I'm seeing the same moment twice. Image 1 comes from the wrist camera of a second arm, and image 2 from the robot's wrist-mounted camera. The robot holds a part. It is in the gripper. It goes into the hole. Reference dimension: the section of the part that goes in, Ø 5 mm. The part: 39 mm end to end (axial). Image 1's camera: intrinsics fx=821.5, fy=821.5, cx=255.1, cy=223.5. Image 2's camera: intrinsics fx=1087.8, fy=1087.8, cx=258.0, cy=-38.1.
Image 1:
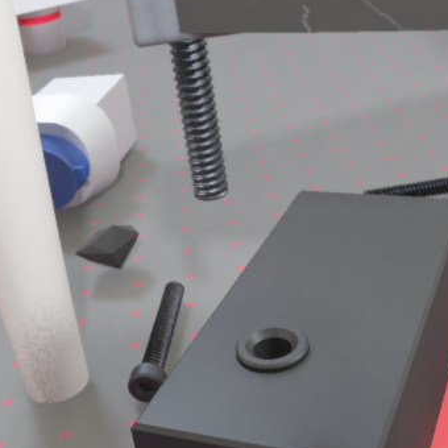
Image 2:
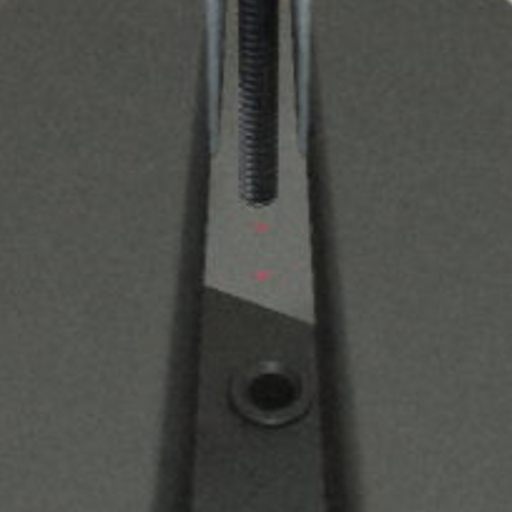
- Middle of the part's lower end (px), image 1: [211, 193]
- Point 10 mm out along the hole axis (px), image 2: [271, 330]
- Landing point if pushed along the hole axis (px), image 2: [258, 352]
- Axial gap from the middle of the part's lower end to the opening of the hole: 27.5 mm

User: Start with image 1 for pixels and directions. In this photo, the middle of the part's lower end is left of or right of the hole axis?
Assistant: Left
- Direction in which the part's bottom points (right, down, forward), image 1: [0.12, 0.88, 0.46]
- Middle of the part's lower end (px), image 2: [258, 195]
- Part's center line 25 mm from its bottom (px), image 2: [258, 24]
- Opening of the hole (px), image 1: [271, 343]

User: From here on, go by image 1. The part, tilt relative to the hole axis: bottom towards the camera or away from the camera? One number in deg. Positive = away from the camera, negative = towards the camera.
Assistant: 0

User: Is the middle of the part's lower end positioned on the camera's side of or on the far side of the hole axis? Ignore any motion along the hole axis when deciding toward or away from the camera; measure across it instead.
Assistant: Camera's side

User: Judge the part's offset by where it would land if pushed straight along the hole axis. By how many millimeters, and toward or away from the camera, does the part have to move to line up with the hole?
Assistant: 1.7 mm away from the camera.
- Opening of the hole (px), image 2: [271, 385]
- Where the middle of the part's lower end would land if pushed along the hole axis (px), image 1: [236, 355]
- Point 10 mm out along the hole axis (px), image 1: [264, 288]
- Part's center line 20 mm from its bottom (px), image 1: [189, 51]
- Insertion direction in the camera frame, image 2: [0.00, 0.89, 0.46]
